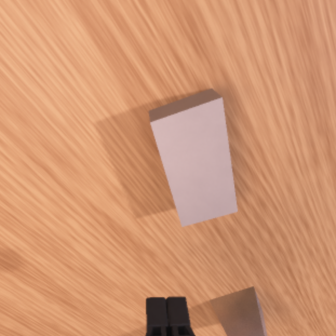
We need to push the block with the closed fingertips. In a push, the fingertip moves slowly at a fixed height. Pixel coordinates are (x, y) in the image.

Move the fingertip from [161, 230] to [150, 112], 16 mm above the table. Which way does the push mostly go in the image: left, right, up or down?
up

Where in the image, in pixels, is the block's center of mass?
[195, 163]

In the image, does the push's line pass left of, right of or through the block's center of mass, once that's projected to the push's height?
Left of it

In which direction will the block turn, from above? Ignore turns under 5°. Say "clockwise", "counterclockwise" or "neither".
clockwise
